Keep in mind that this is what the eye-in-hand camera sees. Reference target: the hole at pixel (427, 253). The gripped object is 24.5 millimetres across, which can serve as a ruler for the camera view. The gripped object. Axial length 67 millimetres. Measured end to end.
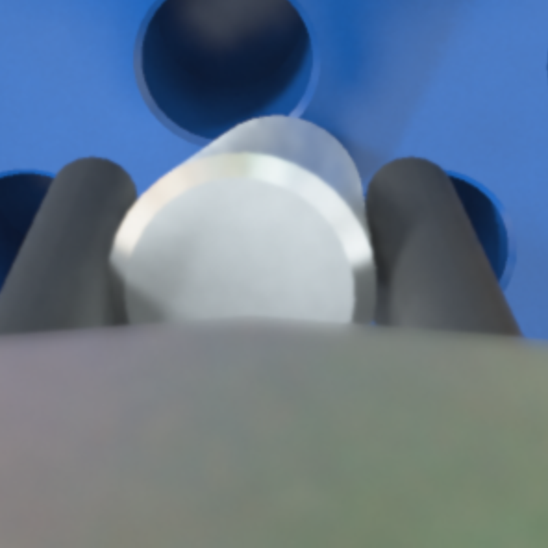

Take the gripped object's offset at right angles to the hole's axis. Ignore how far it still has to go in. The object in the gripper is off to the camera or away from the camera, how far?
To the camera, 14 mm.

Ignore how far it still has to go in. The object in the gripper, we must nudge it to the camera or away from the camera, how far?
Away from the camera, 14 mm.

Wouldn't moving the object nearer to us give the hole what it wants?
No

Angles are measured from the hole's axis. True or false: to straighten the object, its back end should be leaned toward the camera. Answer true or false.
false

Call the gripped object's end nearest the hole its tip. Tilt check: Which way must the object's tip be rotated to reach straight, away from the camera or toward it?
The tip must be rotated 15° toward the camera.

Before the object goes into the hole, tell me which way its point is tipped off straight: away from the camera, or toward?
Away

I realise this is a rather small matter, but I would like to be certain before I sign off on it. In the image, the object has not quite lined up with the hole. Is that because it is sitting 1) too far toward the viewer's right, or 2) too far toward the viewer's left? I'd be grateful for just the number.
2
